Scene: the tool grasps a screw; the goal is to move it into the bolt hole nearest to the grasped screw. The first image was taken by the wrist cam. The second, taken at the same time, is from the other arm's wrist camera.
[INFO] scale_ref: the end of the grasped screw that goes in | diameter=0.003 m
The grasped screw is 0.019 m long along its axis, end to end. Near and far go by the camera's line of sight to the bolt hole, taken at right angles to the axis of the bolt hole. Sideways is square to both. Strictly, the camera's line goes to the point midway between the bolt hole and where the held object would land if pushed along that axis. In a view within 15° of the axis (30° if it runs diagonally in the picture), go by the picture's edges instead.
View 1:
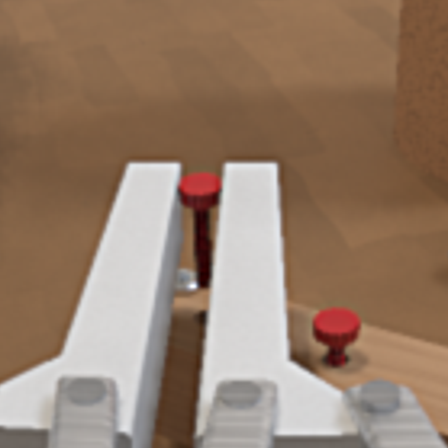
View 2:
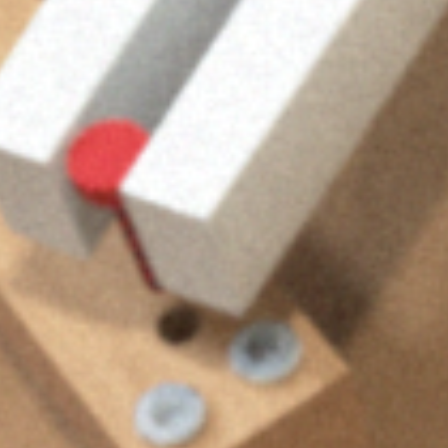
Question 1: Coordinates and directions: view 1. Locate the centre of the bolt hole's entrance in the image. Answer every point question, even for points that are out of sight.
[204, 317]

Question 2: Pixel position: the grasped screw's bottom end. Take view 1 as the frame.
[204, 285]

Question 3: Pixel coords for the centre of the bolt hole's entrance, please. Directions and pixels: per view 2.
[179, 324]

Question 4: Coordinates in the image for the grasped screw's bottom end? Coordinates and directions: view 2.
[161, 280]

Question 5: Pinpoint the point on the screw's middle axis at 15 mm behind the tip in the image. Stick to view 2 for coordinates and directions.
[120, 181]

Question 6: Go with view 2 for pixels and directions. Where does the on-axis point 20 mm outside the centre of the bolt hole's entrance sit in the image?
[125, 196]

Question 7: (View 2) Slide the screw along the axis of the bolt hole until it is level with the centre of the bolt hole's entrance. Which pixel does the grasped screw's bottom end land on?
[179, 321]

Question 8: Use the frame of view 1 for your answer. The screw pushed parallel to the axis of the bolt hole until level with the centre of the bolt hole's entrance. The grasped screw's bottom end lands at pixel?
[205, 318]

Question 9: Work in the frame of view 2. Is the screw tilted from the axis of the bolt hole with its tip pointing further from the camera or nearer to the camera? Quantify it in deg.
0°
